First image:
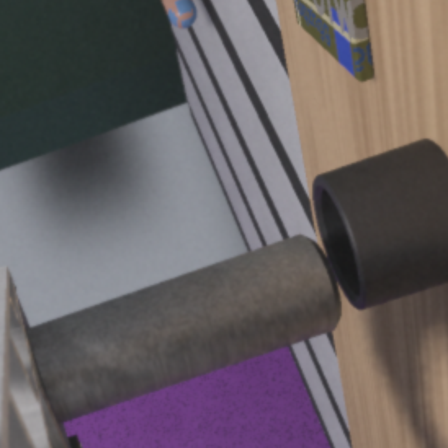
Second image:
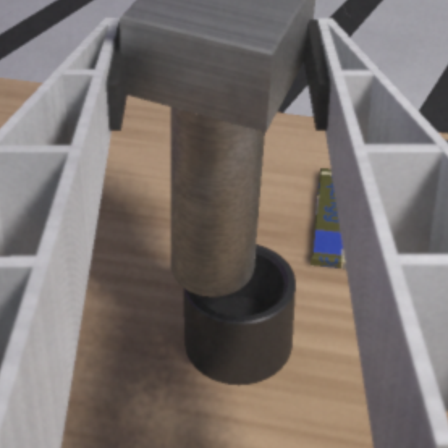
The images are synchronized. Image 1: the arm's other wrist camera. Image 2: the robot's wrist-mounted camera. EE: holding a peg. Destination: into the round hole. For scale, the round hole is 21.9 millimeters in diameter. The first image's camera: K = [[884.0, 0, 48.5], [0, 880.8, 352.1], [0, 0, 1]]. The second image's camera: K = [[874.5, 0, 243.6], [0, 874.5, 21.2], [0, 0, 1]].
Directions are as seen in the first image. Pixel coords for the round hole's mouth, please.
[336, 243]
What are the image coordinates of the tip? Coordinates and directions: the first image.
[323, 280]
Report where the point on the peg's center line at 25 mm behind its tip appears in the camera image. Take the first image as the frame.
[202, 321]
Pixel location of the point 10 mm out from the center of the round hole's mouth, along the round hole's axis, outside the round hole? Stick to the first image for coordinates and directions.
[285, 260]
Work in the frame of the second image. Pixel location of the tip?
[212, 267]
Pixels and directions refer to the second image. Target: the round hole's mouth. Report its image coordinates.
[239, 279]
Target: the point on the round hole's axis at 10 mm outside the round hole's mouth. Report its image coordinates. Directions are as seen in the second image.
[240, 248]
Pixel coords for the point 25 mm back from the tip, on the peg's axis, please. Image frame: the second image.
[215, 191]
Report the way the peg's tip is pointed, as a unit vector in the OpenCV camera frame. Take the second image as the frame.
[-0.05, 0.84, 0.54]
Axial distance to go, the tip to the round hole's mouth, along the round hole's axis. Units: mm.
4 mm
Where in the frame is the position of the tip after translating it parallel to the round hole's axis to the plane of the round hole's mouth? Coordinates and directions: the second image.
[212, 279]
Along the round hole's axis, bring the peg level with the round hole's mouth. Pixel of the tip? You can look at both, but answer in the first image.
[343, 273]
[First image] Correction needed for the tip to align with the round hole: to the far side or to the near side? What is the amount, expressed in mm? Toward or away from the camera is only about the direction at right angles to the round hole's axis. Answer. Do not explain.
3 mm to the near side
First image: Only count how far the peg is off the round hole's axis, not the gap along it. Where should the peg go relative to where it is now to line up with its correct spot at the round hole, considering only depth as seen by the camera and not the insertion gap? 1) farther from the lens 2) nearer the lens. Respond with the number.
2
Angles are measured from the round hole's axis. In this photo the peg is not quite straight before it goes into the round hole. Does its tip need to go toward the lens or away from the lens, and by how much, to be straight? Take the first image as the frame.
Toward the lens, 5°
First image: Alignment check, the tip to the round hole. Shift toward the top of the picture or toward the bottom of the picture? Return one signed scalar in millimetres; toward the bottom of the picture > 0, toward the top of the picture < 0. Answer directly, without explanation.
-6
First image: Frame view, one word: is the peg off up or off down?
down
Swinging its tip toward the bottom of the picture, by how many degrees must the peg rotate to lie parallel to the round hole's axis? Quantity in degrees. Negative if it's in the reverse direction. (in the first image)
+1
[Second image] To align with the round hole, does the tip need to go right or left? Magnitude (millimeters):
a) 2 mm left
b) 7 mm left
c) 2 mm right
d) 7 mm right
d
